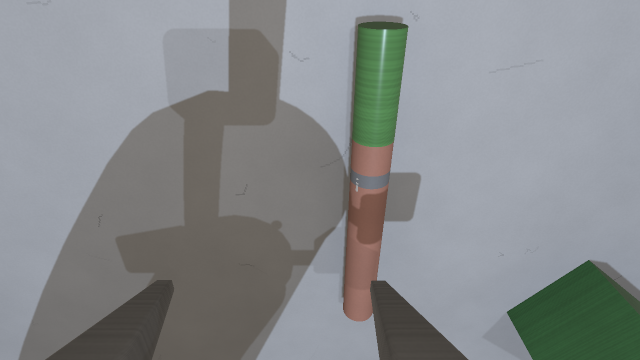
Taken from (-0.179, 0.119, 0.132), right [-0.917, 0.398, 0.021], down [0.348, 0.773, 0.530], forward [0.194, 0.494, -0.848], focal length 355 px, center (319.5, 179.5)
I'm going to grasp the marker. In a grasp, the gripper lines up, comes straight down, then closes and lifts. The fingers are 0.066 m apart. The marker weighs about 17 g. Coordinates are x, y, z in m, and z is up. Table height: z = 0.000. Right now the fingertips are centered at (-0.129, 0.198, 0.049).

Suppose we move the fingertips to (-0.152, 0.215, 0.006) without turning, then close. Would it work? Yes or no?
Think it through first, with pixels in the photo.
Open fingertips: (271, 216) and (418, 217)
Their height above the table: 0.006 m
Way in: clear.
The fingers overlap it by 0.010 m from their tips.
Width at the pads: 0.016 m
Once gripped, the pads press on it head-on.
Weight: about 17 g
Center of mass: (367, 200), 0.011 m horizontally from the middle of where it's gripped
The pads can hold that.
Answer: Yes

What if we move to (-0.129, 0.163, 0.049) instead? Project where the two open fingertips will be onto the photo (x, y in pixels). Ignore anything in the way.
(97, 205) and (330, 207)

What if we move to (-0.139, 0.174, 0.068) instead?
(123, 271) and (387, 272)

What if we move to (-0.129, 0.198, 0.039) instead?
(182, 262) and (366, 262)

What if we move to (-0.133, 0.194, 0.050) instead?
(174, 274) and (377, 274)
